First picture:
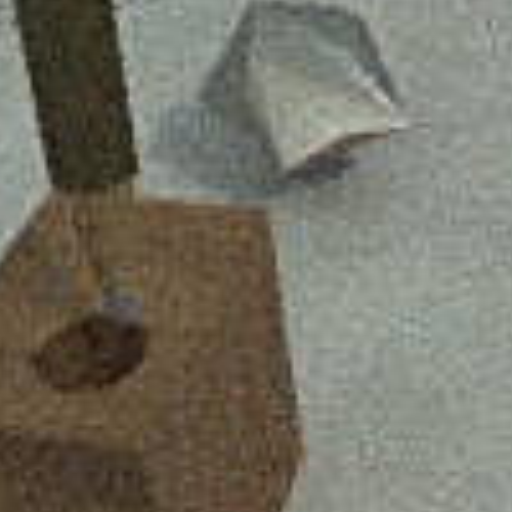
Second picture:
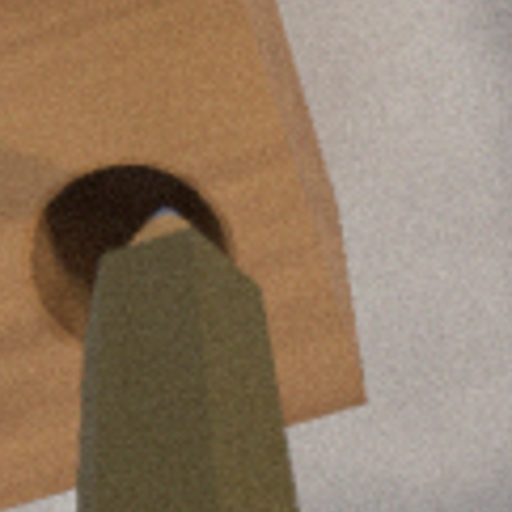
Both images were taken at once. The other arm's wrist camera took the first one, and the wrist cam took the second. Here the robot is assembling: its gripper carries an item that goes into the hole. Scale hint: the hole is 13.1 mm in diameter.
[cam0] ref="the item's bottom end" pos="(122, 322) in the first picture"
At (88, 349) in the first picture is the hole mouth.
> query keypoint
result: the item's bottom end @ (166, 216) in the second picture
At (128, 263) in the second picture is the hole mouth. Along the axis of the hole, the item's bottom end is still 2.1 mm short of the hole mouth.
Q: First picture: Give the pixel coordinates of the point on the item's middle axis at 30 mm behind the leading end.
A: (79, 93)
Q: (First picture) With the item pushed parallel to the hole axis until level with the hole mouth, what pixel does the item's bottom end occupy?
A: (126, 336)
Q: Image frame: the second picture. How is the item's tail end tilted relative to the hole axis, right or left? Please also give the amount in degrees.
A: right, 2°
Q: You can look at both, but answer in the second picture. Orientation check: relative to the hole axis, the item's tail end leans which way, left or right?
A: right
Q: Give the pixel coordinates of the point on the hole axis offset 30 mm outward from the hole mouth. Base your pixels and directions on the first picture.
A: (27, 126)
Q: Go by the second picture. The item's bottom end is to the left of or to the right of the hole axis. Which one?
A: right
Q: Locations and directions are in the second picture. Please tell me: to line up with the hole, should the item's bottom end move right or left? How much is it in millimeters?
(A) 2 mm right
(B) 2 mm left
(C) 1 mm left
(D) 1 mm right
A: B
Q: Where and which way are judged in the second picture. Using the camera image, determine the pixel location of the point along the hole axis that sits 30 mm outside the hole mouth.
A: (111, 430)
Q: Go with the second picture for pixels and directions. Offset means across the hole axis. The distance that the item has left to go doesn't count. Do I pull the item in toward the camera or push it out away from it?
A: Push it out away from the camera, 4 mm.
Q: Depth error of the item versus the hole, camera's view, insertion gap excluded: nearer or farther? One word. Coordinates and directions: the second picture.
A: nearer
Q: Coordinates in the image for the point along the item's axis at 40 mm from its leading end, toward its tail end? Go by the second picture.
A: (178, 427)
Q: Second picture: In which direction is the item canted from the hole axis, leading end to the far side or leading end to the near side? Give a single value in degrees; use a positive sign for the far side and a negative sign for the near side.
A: 2
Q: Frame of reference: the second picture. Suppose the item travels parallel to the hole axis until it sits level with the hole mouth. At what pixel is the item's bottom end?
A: (166, 207)
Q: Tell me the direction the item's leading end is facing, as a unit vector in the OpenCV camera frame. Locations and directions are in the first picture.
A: [0.05, 0.77, 0.64]
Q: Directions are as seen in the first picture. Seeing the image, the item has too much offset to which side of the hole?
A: The right
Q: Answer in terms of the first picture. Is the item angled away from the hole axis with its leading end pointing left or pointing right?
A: left
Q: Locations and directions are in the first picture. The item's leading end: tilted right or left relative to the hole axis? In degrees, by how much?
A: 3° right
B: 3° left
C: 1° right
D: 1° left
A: B
